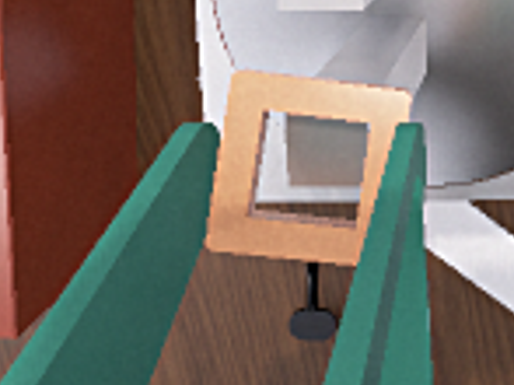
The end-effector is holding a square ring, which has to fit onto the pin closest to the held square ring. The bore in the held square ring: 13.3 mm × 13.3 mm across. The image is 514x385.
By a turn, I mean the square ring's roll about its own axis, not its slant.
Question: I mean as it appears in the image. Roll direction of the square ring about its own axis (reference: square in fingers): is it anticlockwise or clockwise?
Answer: Clockwise
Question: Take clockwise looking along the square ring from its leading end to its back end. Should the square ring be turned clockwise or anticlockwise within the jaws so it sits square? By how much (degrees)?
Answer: Clockwise, 8 degrees
